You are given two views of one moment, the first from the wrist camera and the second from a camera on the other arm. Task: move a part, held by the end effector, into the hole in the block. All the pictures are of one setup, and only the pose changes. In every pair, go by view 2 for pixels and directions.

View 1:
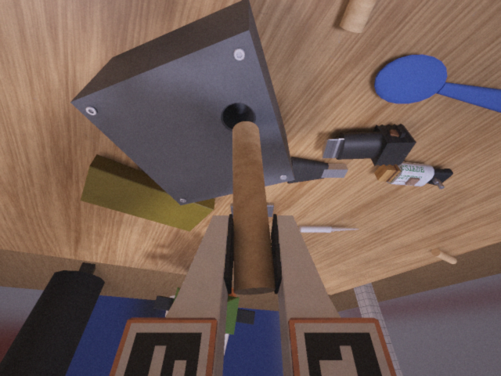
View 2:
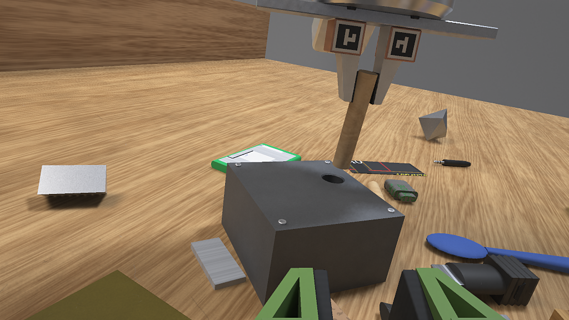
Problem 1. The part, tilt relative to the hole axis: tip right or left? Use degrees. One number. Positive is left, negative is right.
+4
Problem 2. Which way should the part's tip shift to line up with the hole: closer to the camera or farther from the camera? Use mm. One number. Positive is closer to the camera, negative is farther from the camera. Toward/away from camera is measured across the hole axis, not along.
+1.0
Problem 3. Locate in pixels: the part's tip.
(340, 165)
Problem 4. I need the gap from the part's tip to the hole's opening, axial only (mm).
9.2 mm

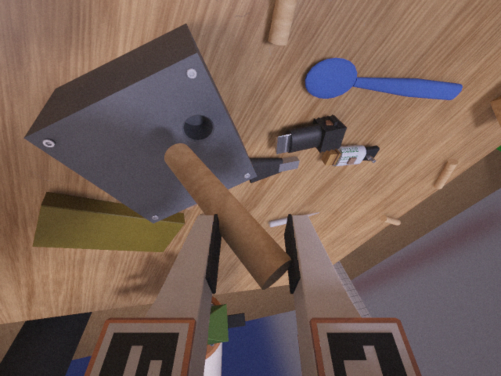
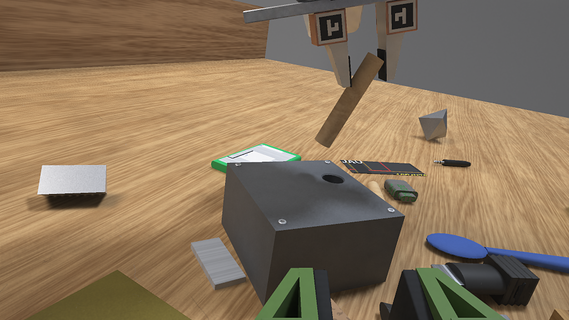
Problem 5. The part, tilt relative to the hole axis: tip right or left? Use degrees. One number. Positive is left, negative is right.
+21
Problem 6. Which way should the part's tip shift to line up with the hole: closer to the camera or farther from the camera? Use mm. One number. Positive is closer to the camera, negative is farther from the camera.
+0.7
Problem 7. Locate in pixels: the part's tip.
(322, 143)
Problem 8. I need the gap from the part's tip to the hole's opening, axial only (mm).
21.3 mm

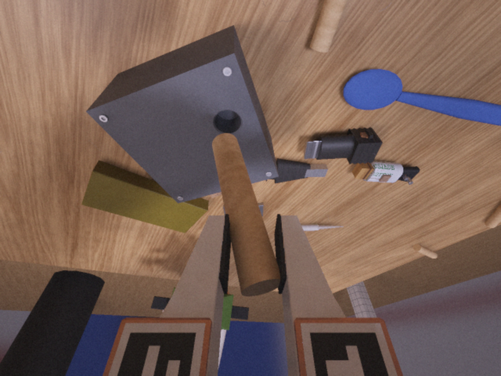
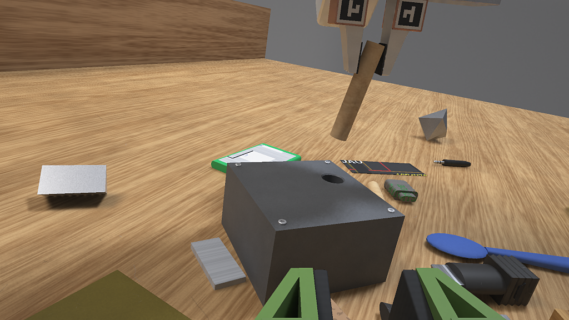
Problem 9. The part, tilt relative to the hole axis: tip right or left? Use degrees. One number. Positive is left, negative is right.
+10
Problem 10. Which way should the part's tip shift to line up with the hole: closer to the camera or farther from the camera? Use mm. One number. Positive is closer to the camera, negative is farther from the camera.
+5.8
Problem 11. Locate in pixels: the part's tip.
(338, 137)
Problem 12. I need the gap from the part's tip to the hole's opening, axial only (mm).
25.3 mm

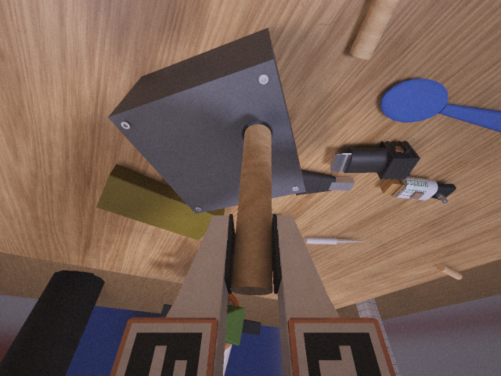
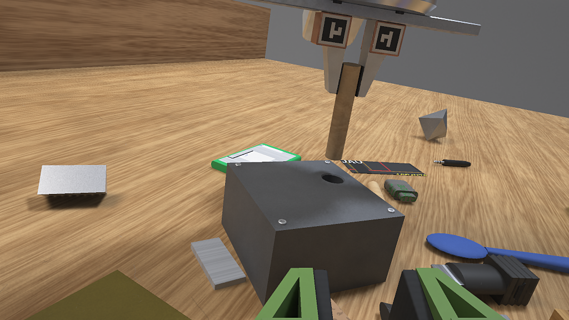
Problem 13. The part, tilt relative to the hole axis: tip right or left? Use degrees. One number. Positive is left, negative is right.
0
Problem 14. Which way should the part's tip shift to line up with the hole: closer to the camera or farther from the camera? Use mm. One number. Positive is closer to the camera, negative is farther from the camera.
+7.6
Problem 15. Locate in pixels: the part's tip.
(333, 156)
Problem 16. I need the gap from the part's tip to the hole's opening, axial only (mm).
11.6 mm

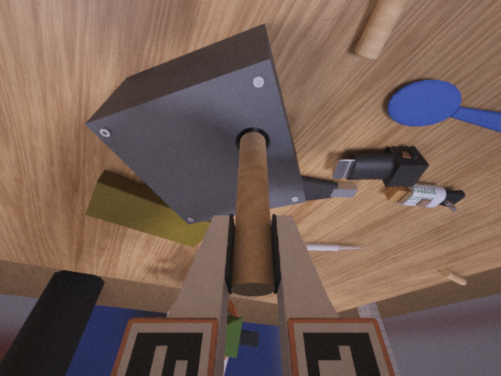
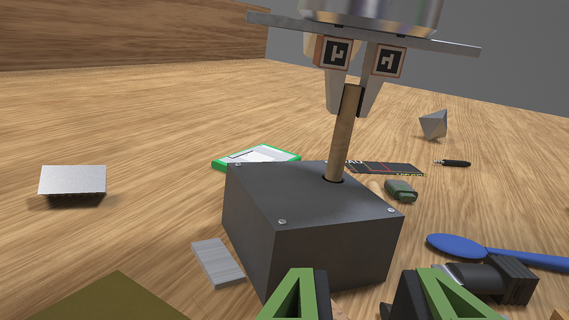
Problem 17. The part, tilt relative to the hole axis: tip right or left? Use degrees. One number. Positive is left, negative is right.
0
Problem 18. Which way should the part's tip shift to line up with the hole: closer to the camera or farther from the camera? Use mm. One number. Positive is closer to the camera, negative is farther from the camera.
0.0
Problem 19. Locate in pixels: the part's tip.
(333, 178)
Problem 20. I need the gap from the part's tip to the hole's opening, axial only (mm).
0.1 mm

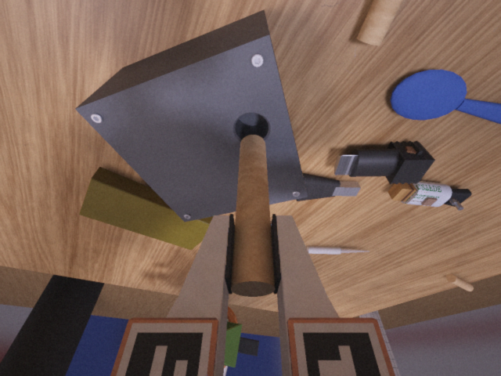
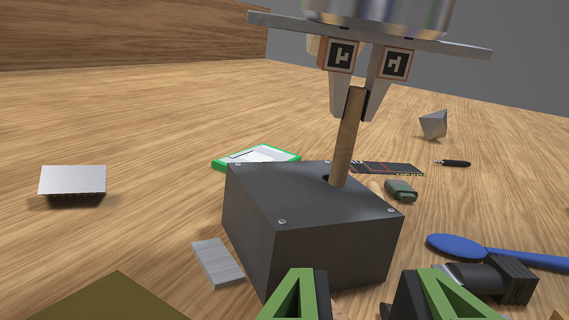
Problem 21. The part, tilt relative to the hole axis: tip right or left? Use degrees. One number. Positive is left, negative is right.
0
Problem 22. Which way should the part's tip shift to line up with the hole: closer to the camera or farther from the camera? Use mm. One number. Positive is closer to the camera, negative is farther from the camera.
-7.3
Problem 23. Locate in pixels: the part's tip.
(336, 183)
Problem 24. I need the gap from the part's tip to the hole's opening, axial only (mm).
0.1 mm
